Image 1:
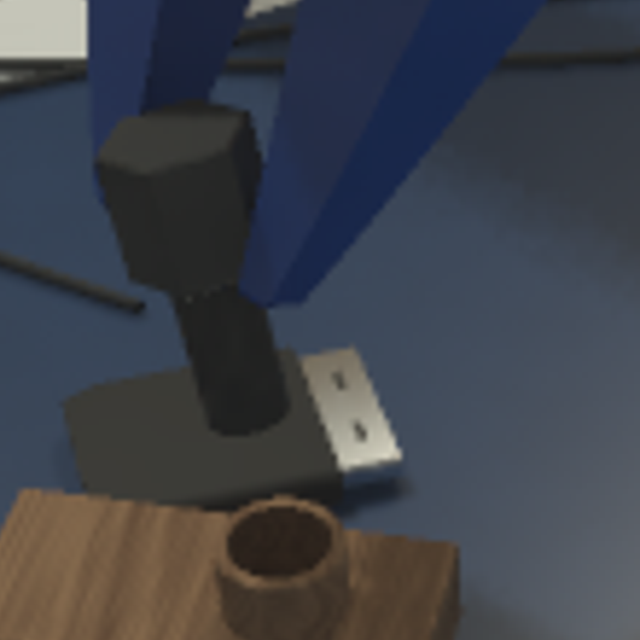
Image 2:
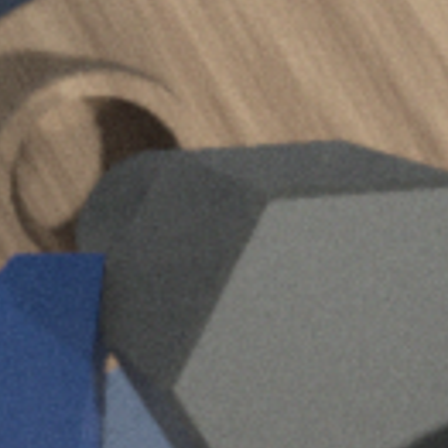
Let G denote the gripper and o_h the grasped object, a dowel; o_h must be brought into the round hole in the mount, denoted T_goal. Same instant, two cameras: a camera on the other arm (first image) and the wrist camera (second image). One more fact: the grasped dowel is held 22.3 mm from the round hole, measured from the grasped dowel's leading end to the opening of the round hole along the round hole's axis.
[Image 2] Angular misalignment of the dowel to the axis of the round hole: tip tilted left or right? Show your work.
Tip at (158, 233)
30 mm back along its center line: (290, 317)
If it were straight, that would be at (186, 324)
The difference has a component of 104.5 px right
At about 17.84 px/mm, that's 104.5 / 17.84 = 5.9 mm
Its tail end leans asin(5.9 / 30) = 11° that way, so its tip points left
So: Left

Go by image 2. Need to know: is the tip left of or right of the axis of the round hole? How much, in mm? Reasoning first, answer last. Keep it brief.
Tip at (158, 233), round hole at (100, 185)
Gap along the axis ≈ 22.3 mm
Pushed straight in, it lands at (145, 189)
Its miss has a component of 44.9 px right
Scale that way ≈ 11.58 px/mm
Offset = 44.9 / 11.58 = 3.9 mm
So: 3.9 mm right

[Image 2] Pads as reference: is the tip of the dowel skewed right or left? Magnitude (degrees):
16 deg left

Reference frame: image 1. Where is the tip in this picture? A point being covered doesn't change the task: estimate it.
(248, 411)

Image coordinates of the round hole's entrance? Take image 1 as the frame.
(279, 541)

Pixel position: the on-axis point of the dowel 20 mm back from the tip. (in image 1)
(214, 286)

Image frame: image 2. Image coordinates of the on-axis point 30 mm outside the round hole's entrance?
(108, 246)

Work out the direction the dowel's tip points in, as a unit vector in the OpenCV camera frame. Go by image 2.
[-0.28, -0.09, 0.96]

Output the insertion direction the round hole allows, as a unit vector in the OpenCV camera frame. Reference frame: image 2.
[-0.09, -0.10, 0.99]

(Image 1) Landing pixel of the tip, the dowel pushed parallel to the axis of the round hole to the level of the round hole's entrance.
(262, 528)

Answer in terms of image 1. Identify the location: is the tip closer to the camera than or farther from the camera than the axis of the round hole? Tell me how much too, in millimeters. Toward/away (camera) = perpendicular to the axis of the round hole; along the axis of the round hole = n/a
3.2 mm farther
